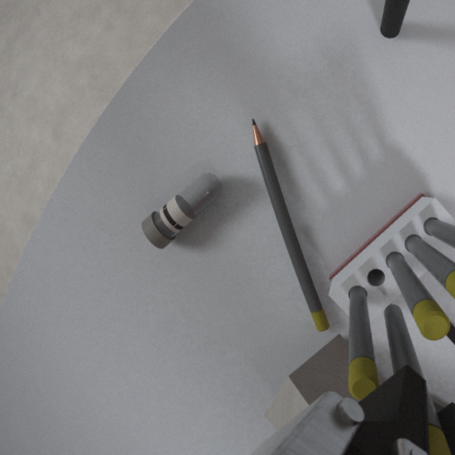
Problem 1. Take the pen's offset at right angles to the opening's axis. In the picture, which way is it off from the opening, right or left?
right
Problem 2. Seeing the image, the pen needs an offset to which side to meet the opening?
The left
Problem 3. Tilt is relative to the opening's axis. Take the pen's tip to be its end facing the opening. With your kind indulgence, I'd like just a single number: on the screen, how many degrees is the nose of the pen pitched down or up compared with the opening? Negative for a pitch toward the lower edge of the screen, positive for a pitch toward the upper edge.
-2°
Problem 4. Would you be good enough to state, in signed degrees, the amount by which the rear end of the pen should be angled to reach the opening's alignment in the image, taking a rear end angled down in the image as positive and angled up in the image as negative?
+2°
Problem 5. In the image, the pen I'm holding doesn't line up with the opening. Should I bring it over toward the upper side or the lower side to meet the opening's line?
upper
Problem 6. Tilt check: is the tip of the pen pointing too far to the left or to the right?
right
